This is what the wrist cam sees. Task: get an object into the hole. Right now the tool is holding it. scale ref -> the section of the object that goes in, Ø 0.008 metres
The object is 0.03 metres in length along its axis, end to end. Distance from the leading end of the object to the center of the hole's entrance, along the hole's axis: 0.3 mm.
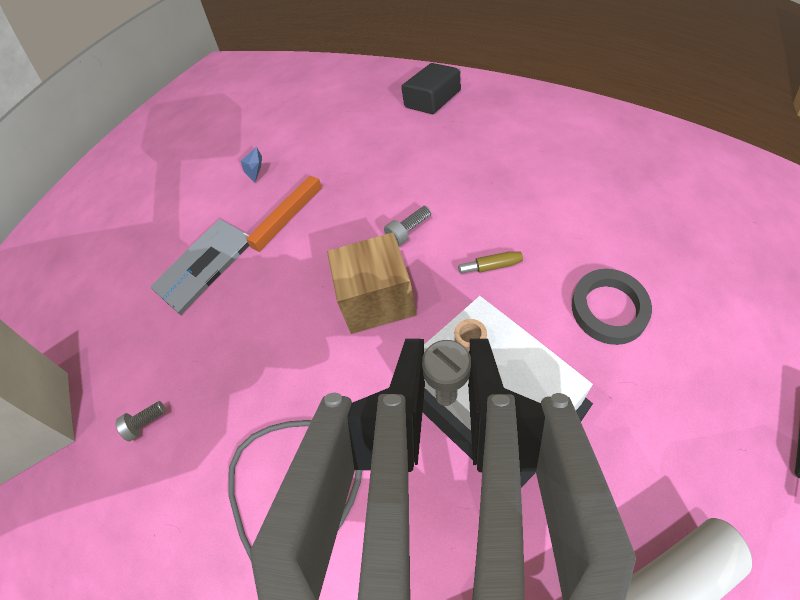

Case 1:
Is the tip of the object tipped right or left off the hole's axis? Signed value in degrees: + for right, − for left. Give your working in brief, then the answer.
Tip at (446, 396)
30 mm back along its center line: (446, 360)
If it were straight, that would be at (442, 358)
The difference has a component of 4.2 px right
At about 3.27 px/mm, that's 4.2 / 3.27 = 1.3 mm
Its top leans asin(1.3 / 30) = 2° that way, so its tip points left
So: -2
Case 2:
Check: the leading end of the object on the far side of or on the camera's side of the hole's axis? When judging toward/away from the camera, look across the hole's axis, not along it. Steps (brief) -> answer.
Tip at (446, 396), hole at (470, 332)
Gap along the axis ≈ 0.3 mm
Pushed straight in, it lands at (446, 396)
Its miss has a component of 62.6 px towards the camera
Scale that way ≈ 2.36 px/mm
Offset = 62.6 / 2.36 = 26.5 mm
So: Camera's side
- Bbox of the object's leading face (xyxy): [435, 386, 456, 405]
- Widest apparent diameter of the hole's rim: 22 px
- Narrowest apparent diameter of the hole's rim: 19 px
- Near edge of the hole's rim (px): (471, 342)
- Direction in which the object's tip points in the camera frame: [0.09, 0.55, 0.83]
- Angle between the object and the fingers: 55°
